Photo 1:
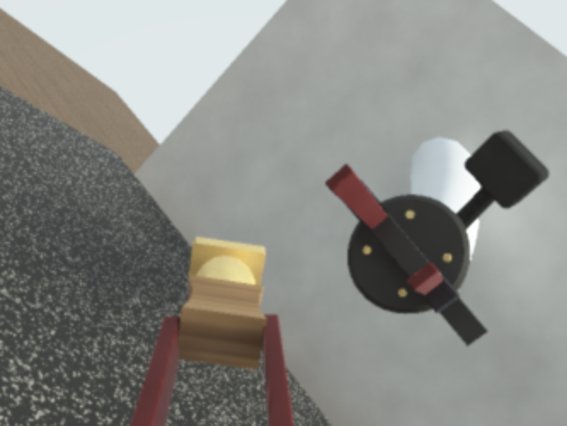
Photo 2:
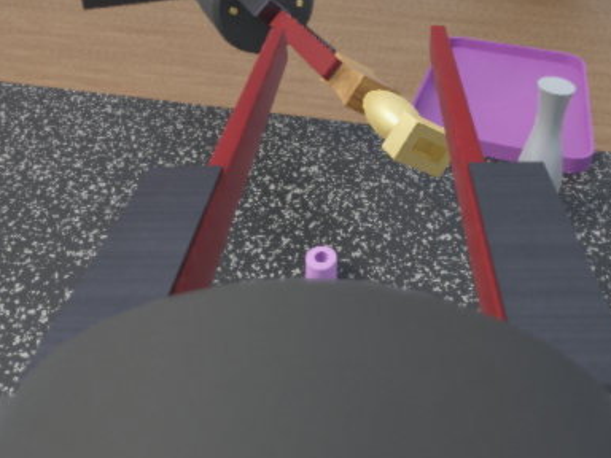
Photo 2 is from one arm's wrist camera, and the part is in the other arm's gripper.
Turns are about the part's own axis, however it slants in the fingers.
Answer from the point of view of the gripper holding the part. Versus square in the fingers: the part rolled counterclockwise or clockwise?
Clockwise
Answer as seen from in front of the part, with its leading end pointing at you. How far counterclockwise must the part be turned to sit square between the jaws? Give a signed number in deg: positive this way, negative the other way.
-9.9
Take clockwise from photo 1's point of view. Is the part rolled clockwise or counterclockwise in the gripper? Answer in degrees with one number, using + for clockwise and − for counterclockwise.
9.9
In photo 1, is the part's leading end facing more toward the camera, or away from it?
Away
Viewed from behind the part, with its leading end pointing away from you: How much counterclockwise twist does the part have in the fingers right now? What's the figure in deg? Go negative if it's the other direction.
-9.9
